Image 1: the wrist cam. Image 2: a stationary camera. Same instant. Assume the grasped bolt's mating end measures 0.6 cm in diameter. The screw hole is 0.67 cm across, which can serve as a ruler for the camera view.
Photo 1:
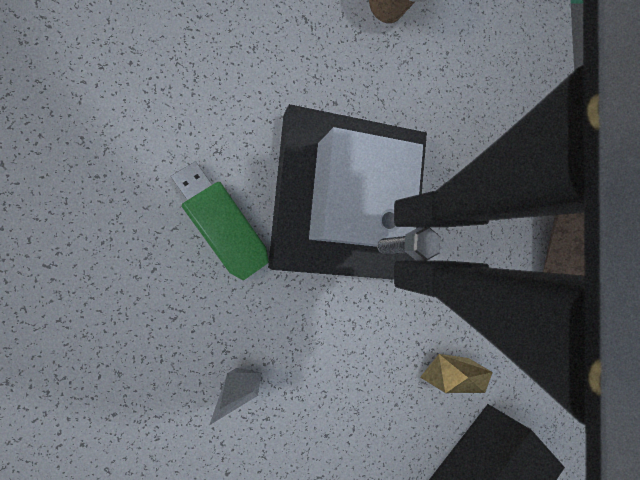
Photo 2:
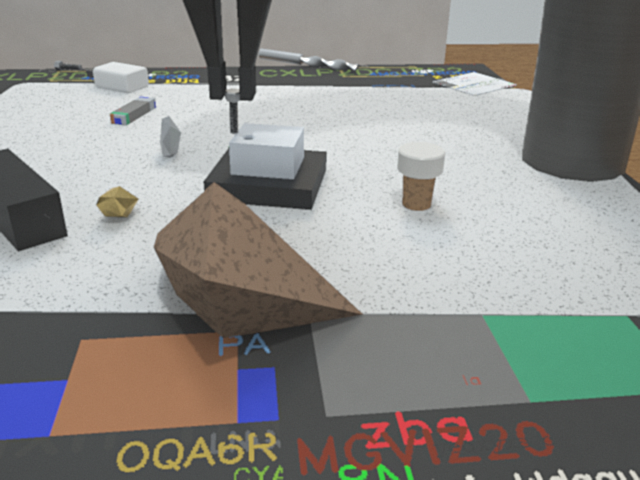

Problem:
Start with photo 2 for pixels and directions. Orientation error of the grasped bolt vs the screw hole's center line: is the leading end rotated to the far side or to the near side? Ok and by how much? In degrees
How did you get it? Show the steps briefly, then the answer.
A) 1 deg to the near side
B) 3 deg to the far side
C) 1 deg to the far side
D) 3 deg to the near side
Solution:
If it were straight, the grasped bolt would be seen about 70° from end-on
It's seen about 67° from end-on
Its rear end leans 70 - 67 = 3° to the near side, so its leading end points to the far side
Final answer: B
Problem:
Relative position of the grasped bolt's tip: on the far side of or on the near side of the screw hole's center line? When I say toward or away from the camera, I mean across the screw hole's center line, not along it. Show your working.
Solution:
Photo 2: leading end at x=234, y=132, screw hole at x=248, y=137
Photo 1: leading end at x=383, y=245, screw hole at x=390, y=220
Let g be the gap along the axis, d the offset away from photo 2's camera, and s the offset to the right in photo 2
s ≈ -9.2 mm
In photo 2 it looks 3.5 mm out along the axis: 0.94 g + 0.35 d = 3.5
In photo 1 it looks -3.9 mm out along the axis: 0.45 g - 0.89 d - 0.03 s = -3.9
Solving: g = 1.7 mm, d = 5.5 mm
Final answer: Far side
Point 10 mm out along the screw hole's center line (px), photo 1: x=403, y=218
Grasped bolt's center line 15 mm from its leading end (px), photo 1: x=405, y=244
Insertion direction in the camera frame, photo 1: [-0.27, 0.01, 0.96]
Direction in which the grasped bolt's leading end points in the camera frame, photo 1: [-0.32, 0.04, 0.95]
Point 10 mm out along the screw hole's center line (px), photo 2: x=248, y=122
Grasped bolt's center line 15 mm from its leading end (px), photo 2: x=233, y=110
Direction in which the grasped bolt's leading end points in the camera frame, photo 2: [-0.05, 0.84, 0.54]
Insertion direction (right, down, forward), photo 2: [-0.02, 0.87, 0.49]
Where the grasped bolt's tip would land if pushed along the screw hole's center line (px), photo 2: x=234, y=134
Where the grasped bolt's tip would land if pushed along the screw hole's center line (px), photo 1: x=381, y=245
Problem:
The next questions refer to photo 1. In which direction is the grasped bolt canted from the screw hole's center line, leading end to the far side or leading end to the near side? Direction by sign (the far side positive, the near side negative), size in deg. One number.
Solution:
-3
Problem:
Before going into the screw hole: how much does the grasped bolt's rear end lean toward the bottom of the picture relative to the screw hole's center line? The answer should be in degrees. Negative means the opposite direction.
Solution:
-2
